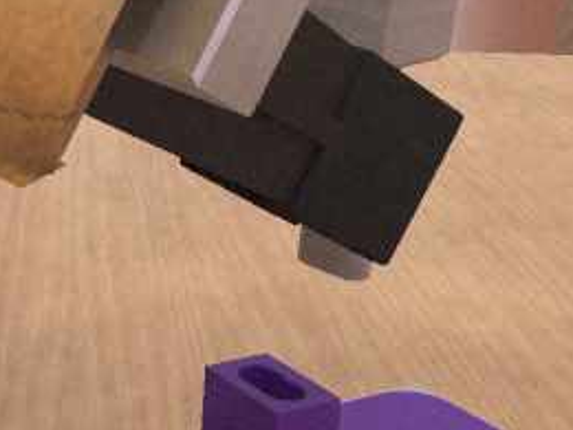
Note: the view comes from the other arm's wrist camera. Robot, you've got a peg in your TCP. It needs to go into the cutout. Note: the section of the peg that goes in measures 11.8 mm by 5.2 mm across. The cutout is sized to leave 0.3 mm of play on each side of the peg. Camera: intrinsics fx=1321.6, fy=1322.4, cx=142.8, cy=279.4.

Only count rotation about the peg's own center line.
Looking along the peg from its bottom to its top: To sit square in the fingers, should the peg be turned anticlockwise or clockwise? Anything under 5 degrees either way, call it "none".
anticlockwise
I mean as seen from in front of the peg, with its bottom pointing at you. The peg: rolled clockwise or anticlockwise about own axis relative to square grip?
clockwise
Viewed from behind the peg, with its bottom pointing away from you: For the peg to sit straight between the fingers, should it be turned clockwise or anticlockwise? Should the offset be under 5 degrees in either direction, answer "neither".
clockwise
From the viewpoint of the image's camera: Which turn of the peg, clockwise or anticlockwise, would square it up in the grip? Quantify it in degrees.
clockwise, 15.3 degrees
